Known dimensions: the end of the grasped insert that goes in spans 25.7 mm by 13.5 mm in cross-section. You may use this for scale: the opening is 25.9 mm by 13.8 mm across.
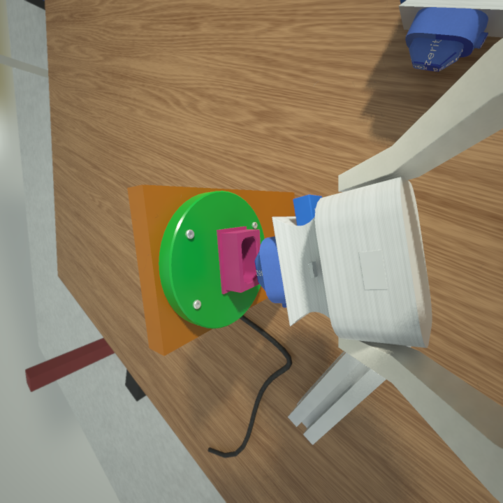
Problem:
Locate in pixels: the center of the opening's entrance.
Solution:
(250, 259)
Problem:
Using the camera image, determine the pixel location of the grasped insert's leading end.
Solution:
(260, 270)
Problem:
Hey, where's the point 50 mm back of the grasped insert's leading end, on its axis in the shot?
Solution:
(352, 262)
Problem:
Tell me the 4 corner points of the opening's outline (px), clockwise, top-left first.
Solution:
(241, 239), (256, 236), (258, 278), (244, 284)
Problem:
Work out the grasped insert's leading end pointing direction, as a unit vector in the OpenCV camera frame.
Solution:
[-0.76, 0.11, 0.63]
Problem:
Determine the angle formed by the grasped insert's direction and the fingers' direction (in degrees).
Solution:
32°
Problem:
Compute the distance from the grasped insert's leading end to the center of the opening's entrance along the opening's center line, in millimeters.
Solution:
8 mm
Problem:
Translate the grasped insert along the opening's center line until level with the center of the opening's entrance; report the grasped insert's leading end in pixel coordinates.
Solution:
(249, 269)
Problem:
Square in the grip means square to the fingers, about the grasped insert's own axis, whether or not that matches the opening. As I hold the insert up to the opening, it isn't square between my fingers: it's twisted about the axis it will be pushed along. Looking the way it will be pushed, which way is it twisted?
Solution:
Counterclockwise
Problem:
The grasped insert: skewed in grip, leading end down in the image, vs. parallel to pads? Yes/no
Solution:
Yes
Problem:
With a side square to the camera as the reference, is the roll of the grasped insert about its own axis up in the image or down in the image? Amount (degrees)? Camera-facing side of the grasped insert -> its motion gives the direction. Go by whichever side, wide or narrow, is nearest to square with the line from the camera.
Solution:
Down, 7°
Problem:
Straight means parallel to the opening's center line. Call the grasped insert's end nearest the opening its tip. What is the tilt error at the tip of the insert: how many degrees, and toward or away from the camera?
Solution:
3° away from the camera
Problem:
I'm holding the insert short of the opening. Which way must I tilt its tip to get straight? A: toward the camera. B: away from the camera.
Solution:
A
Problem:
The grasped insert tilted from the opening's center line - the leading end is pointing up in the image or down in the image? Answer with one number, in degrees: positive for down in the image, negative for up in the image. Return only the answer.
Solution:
9
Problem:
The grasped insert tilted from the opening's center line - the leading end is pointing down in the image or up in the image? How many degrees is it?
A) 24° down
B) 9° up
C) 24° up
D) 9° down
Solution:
D
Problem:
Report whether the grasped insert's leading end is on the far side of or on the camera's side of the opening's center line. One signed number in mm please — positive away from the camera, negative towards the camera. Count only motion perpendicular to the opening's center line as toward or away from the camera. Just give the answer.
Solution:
0
